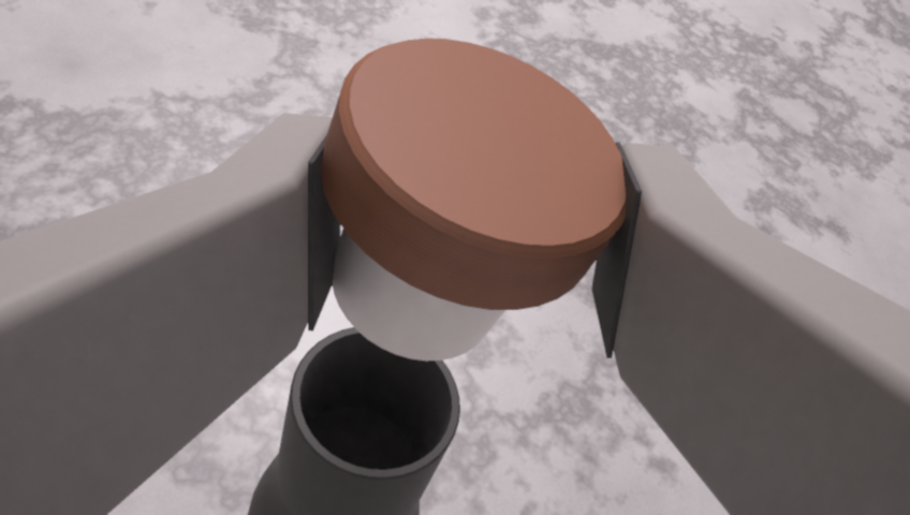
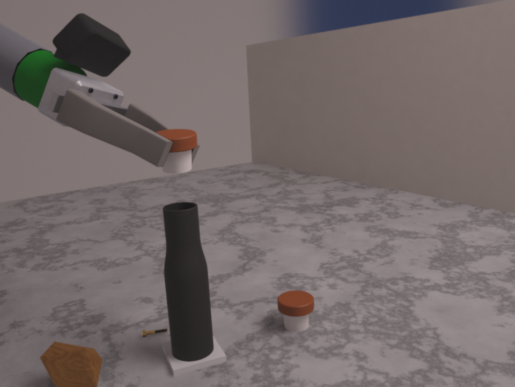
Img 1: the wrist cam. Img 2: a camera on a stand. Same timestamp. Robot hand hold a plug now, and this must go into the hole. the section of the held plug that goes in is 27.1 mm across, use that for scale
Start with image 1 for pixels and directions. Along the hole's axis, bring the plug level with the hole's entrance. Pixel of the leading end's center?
[376, 396]

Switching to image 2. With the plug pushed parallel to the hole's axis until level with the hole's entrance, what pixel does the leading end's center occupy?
[180, 206]

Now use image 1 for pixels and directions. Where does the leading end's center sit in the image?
[414, 289]

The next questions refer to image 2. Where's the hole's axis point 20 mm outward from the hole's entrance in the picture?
[178, 184]

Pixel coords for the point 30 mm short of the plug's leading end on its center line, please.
[174, 135]

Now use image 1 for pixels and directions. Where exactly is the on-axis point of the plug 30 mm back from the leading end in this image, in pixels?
[489, 140]

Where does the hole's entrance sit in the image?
[377, 397]

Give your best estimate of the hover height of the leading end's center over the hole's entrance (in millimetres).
33.2 mm

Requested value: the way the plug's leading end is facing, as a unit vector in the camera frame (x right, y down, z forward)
[-0.34, 0.63, 0.70]

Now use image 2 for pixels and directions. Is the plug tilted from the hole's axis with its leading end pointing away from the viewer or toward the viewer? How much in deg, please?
away, 7°

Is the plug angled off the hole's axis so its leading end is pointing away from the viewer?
yes

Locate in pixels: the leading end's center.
[176, 169]

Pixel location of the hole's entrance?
[180, 206]

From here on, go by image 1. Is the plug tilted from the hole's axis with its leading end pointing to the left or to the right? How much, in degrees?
left, 5°
